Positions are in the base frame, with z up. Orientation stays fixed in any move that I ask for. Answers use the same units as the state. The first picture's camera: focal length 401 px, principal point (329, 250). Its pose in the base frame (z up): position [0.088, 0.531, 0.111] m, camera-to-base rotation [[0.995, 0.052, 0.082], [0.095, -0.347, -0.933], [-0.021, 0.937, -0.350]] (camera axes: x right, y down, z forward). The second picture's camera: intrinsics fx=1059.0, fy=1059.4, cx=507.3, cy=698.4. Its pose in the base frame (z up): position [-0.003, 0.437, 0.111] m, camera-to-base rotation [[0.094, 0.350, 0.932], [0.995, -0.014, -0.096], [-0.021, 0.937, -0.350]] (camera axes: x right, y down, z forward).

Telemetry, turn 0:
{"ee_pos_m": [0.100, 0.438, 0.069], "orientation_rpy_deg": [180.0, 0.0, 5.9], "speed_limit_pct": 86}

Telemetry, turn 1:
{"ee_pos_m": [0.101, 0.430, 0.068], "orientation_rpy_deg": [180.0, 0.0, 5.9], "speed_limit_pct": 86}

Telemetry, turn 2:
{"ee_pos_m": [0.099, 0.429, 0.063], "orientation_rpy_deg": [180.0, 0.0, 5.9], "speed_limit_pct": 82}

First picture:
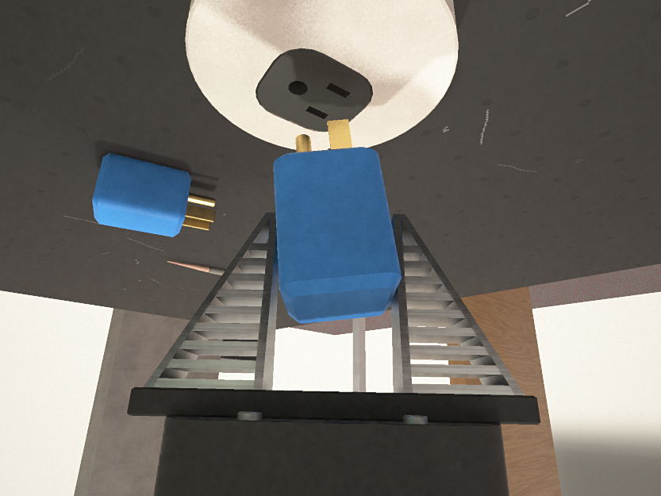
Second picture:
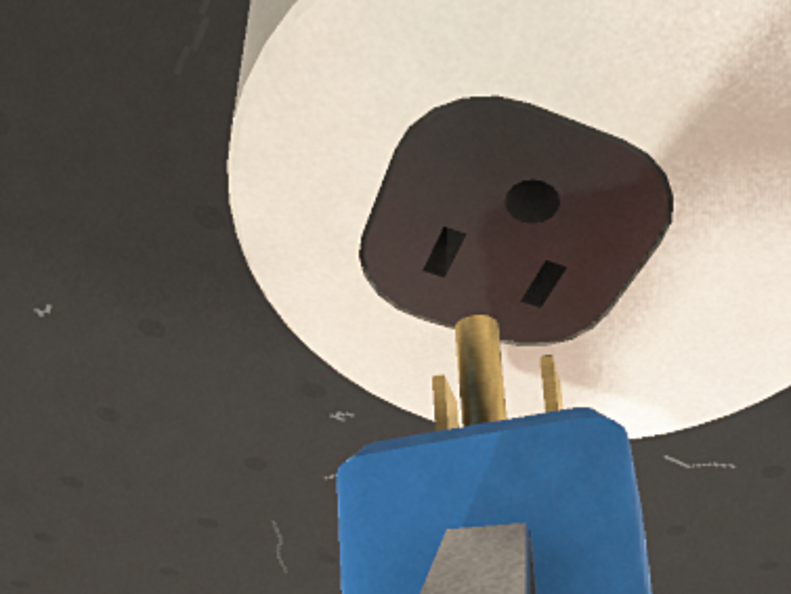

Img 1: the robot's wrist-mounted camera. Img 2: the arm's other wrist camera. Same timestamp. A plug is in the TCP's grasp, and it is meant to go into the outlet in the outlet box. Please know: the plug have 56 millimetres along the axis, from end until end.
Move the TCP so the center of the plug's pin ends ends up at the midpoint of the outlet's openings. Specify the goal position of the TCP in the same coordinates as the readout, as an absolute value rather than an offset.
[0.096, 0.432, 0.050]
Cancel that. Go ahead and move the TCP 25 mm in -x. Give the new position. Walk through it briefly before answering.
Now at [0.099, 0.429, 0.063]
Move by [-0.025, 0.000, 0.000]
x: 0.099 - 0.025 = 0.074
y: 0.429 + 0.000 = 0.429
z: 0.063 + 0.000 = 0.063
Answer: [0.074, 0.429, 0.063]
